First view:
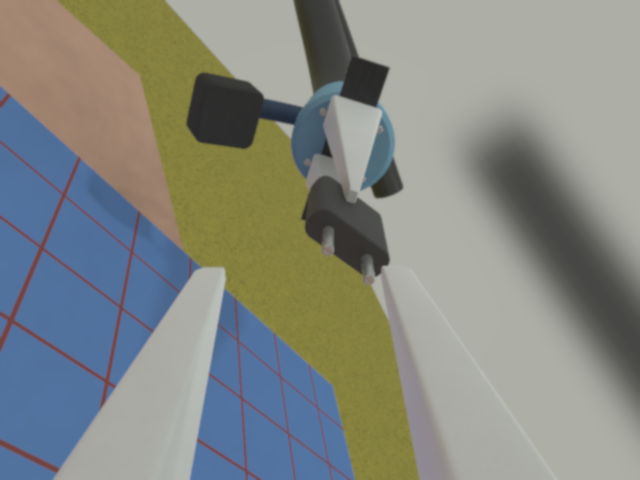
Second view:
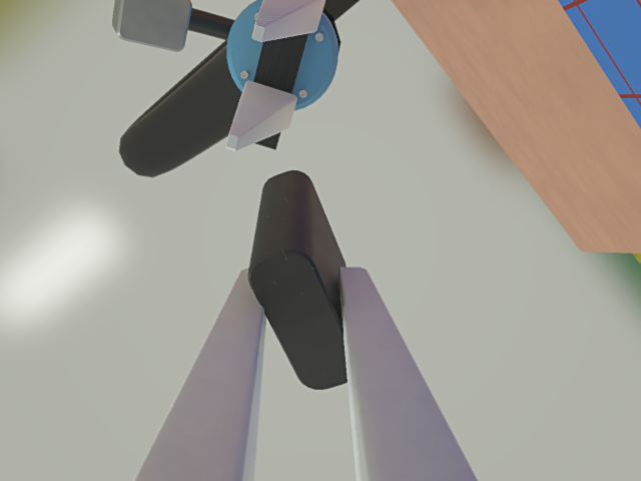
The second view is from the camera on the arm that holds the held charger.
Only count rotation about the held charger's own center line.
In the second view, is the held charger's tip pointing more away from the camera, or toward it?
away

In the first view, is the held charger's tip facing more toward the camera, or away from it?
toward

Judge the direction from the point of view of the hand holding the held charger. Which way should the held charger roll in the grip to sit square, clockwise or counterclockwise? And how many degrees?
21° clockwise

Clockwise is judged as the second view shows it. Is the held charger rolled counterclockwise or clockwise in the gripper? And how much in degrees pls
21° counterclockwise
